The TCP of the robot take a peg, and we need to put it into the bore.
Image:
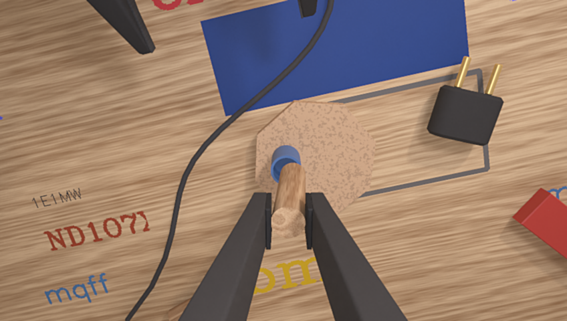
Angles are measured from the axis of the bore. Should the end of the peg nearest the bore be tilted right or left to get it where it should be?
left

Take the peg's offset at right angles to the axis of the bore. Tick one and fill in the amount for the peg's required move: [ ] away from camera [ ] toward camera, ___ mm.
Away from camera, 1.6 mm

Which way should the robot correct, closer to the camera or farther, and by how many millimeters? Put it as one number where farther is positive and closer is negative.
+1.6 mm

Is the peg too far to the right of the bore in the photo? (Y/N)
Y

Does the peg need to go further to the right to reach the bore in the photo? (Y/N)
N
